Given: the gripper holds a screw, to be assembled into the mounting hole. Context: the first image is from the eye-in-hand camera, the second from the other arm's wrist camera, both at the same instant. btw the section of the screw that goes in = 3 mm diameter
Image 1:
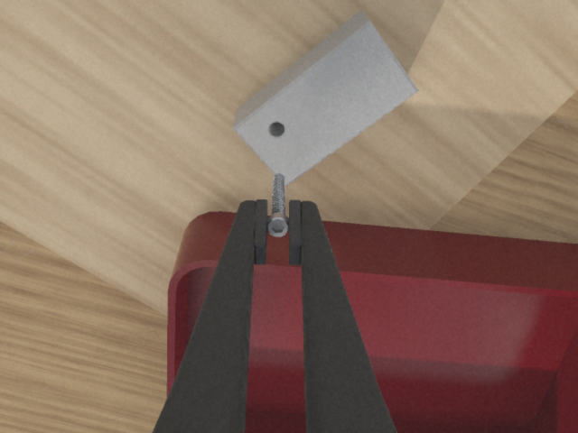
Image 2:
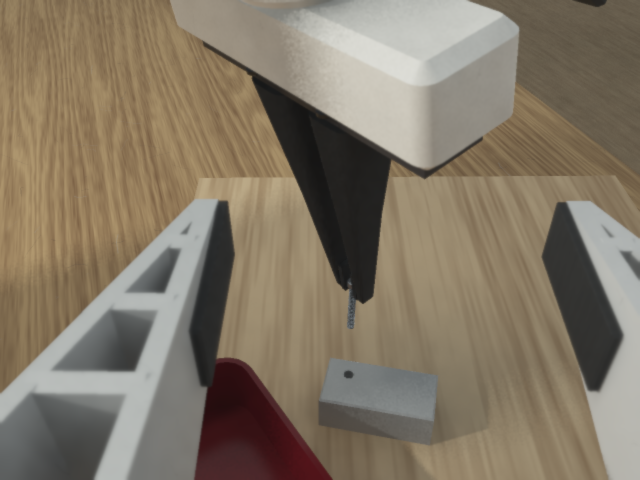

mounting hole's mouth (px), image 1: (276, 130)
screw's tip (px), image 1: (279, 178)
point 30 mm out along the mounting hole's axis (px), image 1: (275, 173)
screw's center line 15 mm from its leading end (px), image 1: (278, 206)
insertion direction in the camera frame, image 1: [-0.01, -0.49, 0.87]
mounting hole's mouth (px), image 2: (348, 374)
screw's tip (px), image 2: (350, 326)
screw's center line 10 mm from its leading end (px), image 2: (351, 309)
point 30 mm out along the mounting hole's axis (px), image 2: (350, 326)
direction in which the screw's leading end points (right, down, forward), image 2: [-0.02, 0.80, 0.60]
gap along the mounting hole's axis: 30.8 mm
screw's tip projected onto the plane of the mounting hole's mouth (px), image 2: (348, 376)
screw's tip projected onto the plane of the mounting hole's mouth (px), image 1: (279, 132)

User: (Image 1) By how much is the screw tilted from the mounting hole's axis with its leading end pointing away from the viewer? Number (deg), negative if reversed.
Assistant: 1.4

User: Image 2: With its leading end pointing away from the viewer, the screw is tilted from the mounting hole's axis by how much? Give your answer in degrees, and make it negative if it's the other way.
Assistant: -1.1
